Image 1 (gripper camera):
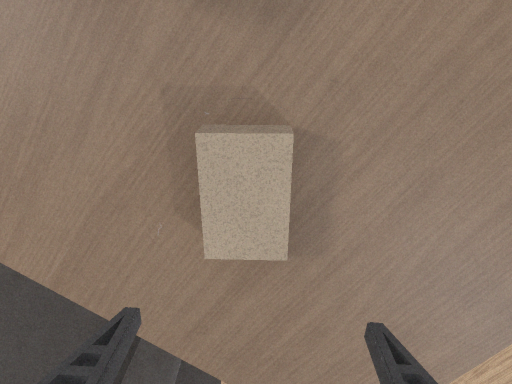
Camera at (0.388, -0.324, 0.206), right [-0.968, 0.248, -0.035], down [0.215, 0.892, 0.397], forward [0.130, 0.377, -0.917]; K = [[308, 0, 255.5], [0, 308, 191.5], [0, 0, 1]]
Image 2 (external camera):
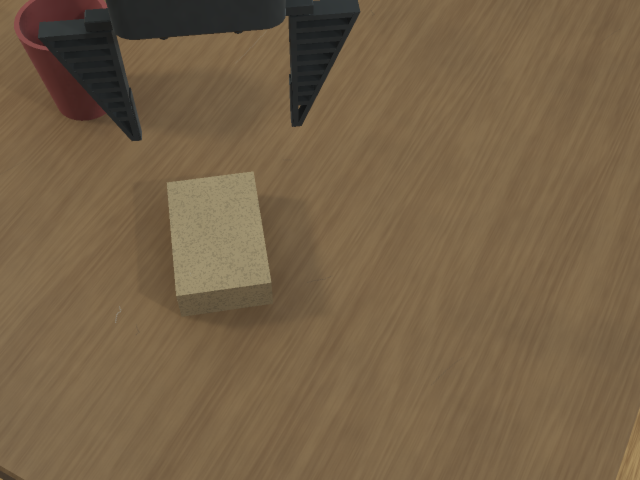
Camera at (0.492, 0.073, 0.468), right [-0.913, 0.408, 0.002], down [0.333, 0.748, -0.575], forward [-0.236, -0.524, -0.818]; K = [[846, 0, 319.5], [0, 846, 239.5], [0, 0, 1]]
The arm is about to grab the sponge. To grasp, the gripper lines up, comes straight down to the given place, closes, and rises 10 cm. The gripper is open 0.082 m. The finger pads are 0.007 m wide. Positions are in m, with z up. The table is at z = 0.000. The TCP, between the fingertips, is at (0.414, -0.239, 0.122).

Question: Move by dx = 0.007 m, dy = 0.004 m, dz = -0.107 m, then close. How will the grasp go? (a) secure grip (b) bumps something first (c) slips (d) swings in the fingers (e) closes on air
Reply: a

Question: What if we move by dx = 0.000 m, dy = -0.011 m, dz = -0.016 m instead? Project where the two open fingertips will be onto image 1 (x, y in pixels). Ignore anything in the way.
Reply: (145, 265) and (350, 277)

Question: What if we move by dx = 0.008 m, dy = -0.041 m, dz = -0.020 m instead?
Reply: (100, 198) and (317, 210)

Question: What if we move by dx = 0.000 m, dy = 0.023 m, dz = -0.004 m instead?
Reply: (166, 349) and (368, 361)

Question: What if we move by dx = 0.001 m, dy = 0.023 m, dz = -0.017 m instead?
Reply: (173, 325) and (358, 336)

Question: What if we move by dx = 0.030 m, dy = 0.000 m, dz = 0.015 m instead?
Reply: (42, 363) and (287, 379)

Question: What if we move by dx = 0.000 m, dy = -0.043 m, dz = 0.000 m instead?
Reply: (87, 213) and (349, 228)

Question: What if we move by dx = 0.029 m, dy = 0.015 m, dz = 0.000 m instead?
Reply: (87, 354) and (294, 367)

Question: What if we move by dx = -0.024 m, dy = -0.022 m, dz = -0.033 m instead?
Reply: (202, 208) and (394, 219)
